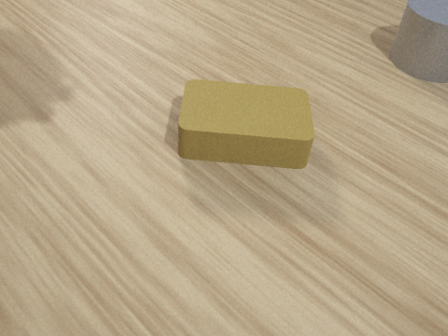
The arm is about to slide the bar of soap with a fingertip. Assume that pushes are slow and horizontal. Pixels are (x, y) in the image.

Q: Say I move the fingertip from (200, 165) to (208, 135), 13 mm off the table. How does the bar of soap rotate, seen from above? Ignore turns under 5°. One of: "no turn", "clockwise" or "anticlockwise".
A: clockwise
